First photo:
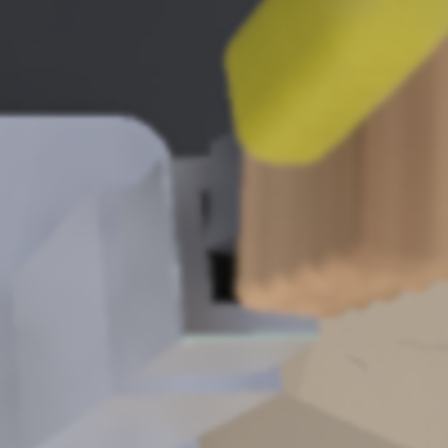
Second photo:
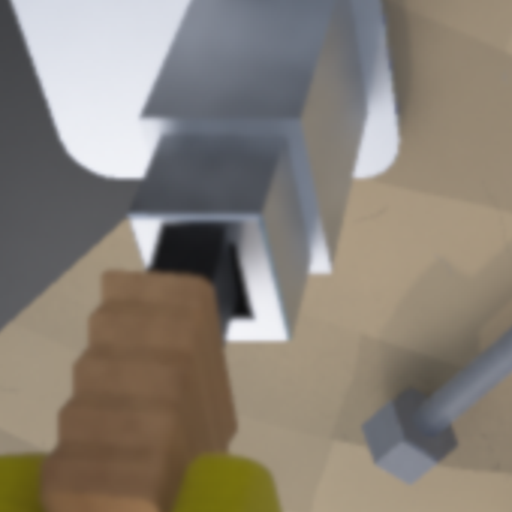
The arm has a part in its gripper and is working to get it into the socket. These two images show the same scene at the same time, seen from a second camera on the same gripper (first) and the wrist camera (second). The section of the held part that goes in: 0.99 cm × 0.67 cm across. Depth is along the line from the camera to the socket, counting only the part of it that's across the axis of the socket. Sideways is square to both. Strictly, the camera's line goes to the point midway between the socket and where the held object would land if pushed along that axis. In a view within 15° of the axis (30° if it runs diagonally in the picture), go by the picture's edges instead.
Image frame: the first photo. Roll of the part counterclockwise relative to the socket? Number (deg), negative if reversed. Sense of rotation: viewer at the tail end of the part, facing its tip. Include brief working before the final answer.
Across its tip, its midline runs from (237, 251) to (242, 151)
Matched to the socket, that would run from (243, 251) to (236, 151)
So it's rolled about 7° clockwise
So: -7

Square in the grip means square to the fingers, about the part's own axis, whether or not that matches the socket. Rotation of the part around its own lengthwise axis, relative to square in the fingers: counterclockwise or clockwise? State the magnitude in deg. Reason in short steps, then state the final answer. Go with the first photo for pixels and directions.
Across its tip, its midline runs from (237, 251) to (242, 151)
Square in the fingers, that would run from (243, 251) to (236, 151)
So it's rolled about 7° clockwise
So: Clockwise, 7°

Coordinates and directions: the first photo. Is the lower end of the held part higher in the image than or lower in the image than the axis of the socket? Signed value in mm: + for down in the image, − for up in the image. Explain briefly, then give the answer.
Tip at (240, 201), socket at (243, 246)
Gap along the axis ≈ 0.8 mm
Pushed straight in, it lands at (237, 203)
Its miss has a component of 43.3 px up in the image
Scale that way ≈ 10.45 px/mm
Offset = 43.3 / 10.45 = 4.1 mm
So: -4.1

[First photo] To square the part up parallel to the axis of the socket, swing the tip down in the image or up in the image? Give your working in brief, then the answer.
Tip at (240, 201)
30 mm back along its center line: (376, 131)
If it were straight, that would be at (372, 85)
The difference has a component of 45.8 px down in the image
At about 12.33 px/mm, that's 45.8 / 12.33 = 3.7 mm
Its tail end leans asin(3.7 / 30) = 7° that way, so its tip points up in the image
So: Down

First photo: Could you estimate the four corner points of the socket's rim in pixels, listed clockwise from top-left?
(200, 191), (273, 191), (286, 302), (211, 304)

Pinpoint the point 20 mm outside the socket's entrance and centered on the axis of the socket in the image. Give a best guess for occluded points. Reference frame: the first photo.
(327, 179)

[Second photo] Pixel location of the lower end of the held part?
(201, 256)

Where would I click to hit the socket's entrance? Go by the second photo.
(212, 282)

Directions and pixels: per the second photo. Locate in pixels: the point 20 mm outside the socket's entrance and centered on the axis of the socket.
(170, 410)

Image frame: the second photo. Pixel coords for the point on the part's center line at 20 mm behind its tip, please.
(162, 403)

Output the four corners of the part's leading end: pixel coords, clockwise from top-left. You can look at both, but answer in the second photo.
(163, 221), (226, 227), (236, 290), (177, 284)

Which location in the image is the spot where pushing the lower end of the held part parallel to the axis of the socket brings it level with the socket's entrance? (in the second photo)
(202, 252)
